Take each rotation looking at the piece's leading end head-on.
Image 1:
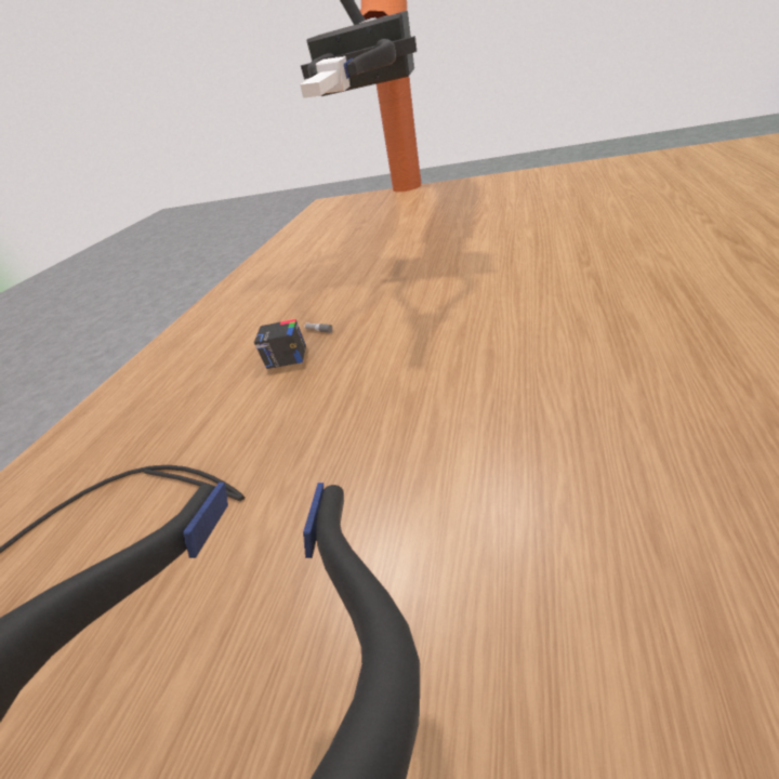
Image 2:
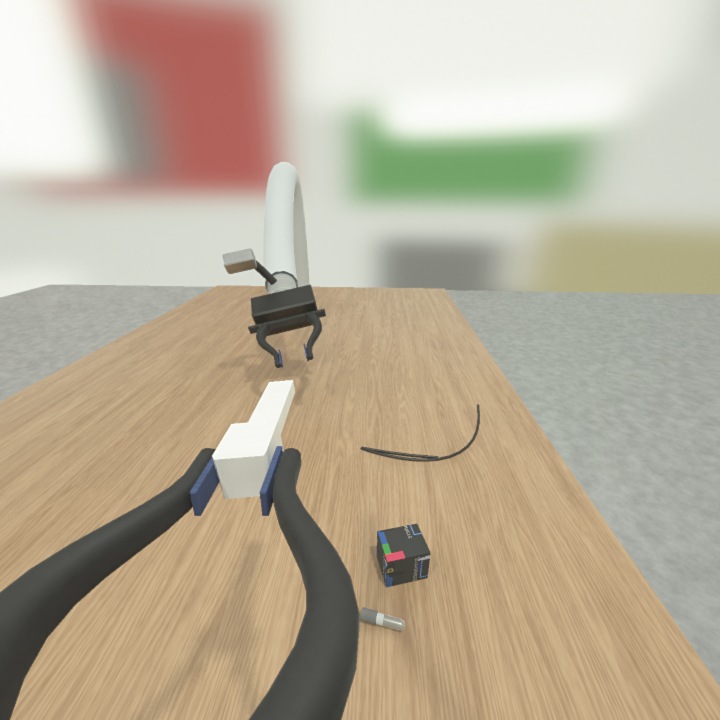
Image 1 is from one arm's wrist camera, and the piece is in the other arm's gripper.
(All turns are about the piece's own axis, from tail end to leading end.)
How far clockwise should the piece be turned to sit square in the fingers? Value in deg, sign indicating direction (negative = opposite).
-5

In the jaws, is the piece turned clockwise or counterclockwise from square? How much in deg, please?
Clockwise, 5 deg
